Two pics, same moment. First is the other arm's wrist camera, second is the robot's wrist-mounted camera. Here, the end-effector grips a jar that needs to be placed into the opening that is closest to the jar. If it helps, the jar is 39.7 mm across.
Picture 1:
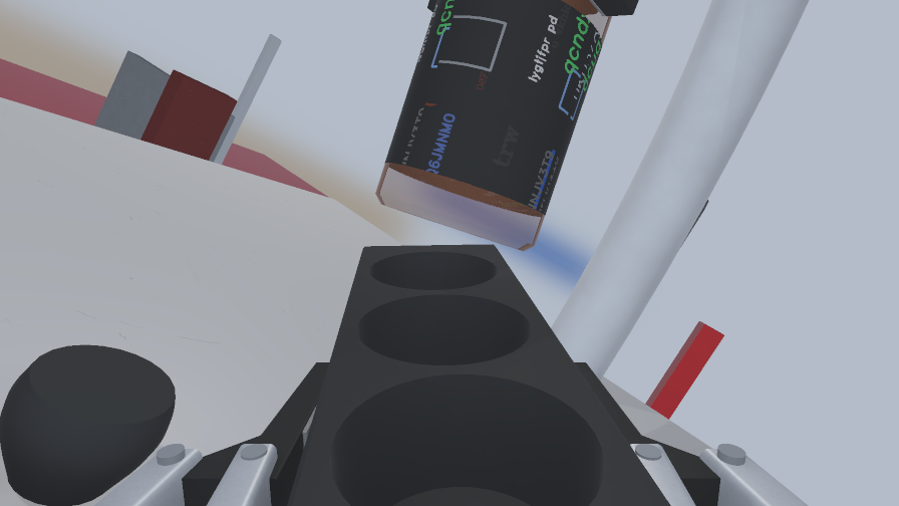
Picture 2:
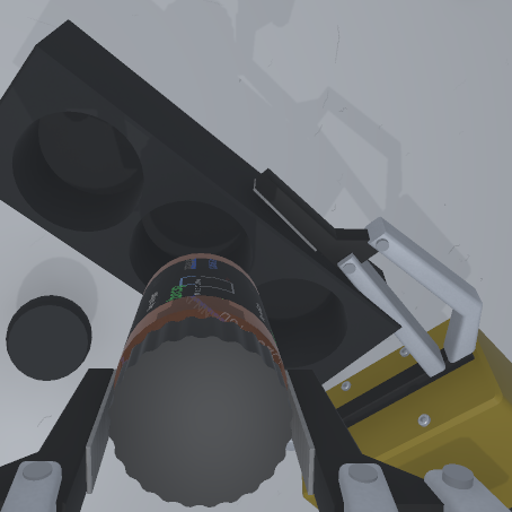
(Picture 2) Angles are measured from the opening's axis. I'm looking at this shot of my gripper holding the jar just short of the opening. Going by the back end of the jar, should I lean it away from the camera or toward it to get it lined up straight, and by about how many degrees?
Away from the camera, 22°
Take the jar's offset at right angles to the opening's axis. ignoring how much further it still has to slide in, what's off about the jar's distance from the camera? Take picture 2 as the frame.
it's too far
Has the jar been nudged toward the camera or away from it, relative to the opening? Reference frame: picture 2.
Away from it
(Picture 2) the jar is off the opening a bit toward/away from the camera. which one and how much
away, 2.4 mm
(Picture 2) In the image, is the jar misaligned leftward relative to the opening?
No
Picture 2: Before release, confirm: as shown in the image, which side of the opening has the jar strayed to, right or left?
Right
